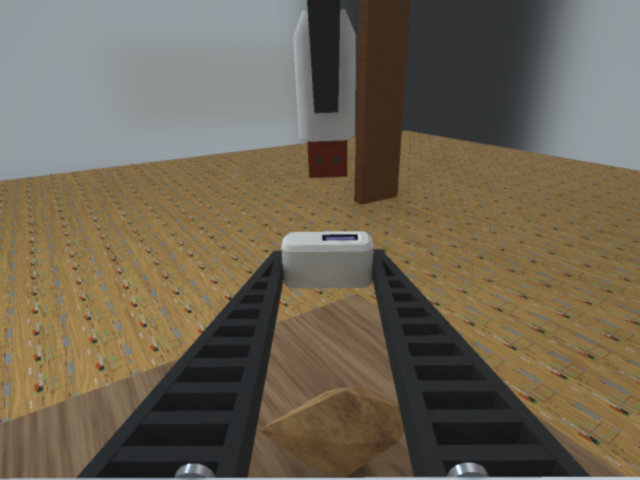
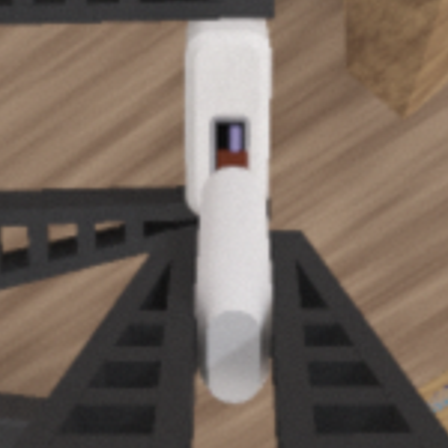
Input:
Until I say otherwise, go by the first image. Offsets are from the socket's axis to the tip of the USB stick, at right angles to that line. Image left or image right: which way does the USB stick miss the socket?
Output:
Image left

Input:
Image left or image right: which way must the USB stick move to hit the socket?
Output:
Image right

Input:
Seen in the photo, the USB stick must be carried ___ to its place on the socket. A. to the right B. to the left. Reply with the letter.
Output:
A
